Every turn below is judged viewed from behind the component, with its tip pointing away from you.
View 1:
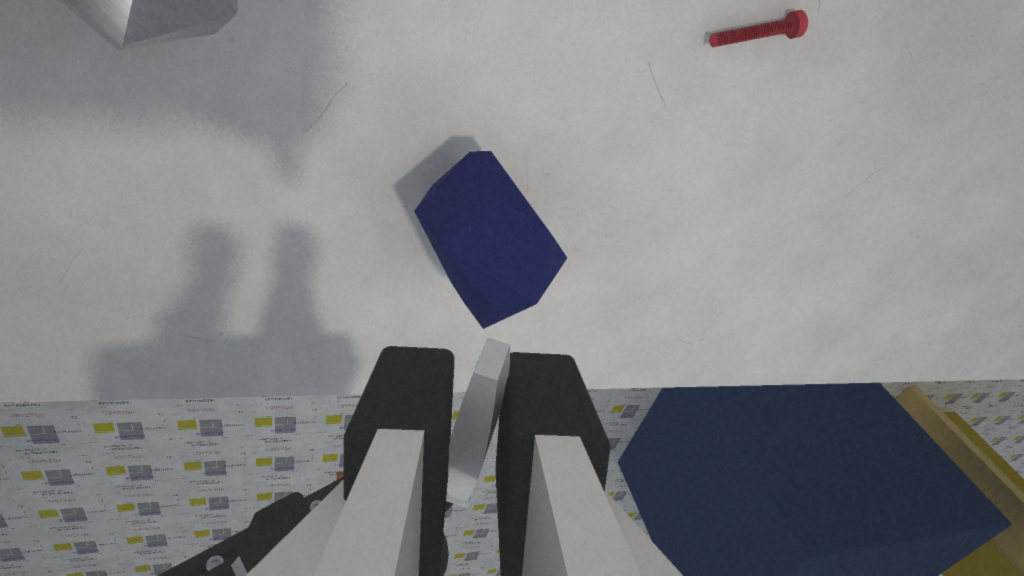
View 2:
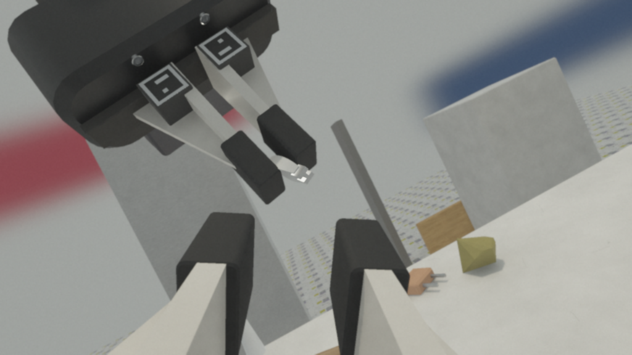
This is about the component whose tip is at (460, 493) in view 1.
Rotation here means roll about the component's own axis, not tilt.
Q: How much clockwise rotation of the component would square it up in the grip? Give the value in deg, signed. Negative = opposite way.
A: -16
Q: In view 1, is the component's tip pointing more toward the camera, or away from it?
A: away
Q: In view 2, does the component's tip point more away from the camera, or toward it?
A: toward
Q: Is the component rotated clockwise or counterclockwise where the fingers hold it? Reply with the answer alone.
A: clockwise
